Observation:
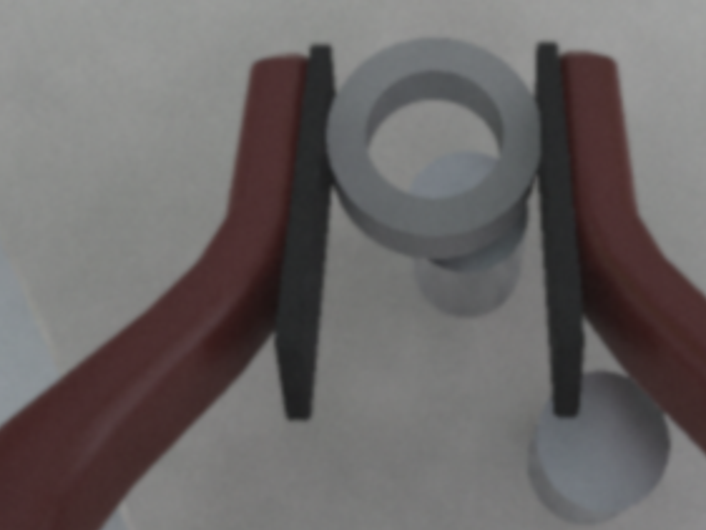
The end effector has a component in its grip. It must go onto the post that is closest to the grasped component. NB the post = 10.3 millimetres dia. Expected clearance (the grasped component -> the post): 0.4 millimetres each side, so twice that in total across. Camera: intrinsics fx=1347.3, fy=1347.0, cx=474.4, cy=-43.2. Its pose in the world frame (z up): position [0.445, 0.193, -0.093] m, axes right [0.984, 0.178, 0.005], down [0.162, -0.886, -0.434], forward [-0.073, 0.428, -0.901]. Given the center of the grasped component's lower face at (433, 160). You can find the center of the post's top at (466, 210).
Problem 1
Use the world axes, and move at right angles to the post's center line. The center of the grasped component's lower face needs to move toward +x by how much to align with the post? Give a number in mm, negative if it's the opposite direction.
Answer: 3.4
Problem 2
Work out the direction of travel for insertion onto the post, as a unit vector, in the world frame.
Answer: [0.00, 0.00, -1.00]
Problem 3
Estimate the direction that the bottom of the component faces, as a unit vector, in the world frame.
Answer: [-0.02, -0.10, -0.99]
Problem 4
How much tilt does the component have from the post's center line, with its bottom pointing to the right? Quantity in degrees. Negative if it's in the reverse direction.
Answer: -2
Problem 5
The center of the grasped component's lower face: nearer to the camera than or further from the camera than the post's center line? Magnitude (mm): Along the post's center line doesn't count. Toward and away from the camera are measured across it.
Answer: further, 4.0 mm
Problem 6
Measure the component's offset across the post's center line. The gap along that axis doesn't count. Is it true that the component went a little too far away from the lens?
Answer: Yes
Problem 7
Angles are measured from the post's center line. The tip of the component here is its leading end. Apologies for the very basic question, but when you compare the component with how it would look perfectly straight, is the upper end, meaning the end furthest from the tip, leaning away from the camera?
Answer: Yes
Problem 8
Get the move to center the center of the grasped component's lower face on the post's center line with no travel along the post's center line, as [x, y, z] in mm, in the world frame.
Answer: [3.4, -3.3, 0.0]
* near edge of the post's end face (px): (469, 273)
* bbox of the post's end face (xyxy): [405, 151, 528, 272]
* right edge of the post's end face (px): (528, 208)
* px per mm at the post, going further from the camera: 11.9
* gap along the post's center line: 1.3 mm
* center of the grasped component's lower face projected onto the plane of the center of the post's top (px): (434, 165)
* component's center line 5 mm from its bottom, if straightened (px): (432, 141)
